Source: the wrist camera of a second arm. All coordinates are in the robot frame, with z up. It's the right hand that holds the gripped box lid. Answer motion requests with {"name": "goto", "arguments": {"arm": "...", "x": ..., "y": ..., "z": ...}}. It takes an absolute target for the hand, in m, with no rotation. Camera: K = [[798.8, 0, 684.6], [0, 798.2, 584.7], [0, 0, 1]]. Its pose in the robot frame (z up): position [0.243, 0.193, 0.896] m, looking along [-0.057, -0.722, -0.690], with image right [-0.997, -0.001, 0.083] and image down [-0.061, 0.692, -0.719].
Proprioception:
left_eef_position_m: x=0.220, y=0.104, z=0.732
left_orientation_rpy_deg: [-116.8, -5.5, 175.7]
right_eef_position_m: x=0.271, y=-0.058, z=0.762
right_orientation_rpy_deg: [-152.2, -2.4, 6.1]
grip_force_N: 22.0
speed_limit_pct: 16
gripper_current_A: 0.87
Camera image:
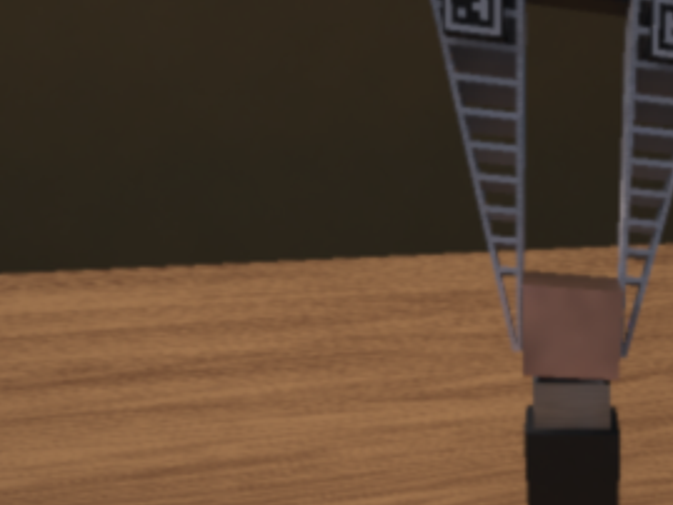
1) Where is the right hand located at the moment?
x=0.271, y=-0.058, z=0.762
